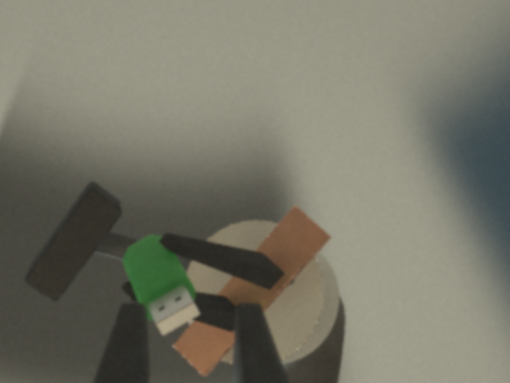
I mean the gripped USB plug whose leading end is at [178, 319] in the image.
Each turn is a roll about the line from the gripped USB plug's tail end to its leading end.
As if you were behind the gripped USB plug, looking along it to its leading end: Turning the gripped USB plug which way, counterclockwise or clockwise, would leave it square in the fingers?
Clockwise
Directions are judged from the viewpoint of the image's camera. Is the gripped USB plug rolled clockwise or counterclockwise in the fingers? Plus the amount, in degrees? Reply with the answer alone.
Clockwise, 22.1°
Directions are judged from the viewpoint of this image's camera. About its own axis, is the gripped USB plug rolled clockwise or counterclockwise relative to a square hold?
Clockwise
